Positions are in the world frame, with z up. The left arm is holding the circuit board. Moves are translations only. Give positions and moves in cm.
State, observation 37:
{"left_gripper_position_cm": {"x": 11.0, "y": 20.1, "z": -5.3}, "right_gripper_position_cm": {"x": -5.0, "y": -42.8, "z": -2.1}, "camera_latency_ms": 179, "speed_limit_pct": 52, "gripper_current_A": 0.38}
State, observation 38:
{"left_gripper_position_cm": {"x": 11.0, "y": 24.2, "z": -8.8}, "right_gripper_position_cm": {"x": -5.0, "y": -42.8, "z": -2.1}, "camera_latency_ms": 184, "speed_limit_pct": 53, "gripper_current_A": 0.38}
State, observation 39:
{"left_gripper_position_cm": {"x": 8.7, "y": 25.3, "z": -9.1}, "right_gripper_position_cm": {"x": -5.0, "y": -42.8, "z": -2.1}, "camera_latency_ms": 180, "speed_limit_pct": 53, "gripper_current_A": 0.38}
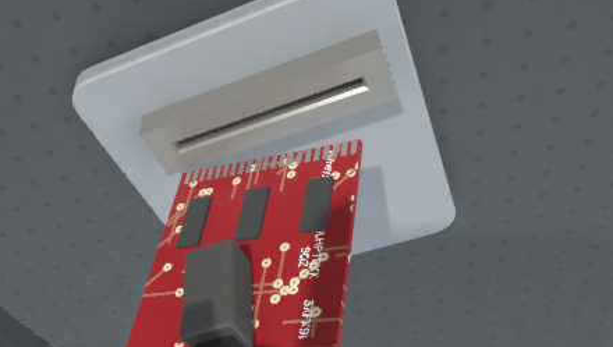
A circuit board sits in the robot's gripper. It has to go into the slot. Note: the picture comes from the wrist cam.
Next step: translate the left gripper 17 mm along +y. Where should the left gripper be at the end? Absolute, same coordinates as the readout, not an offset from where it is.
{"x": 8.7, "y": 27.0, "z": -9.1}
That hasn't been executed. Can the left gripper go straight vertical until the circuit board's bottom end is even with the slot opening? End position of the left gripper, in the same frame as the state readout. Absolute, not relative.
{"x": 8.7, "y": 25.3, "z": -9.7}
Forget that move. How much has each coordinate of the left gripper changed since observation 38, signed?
{"x": -2.3, "y": 1.1, "z": -0.3}
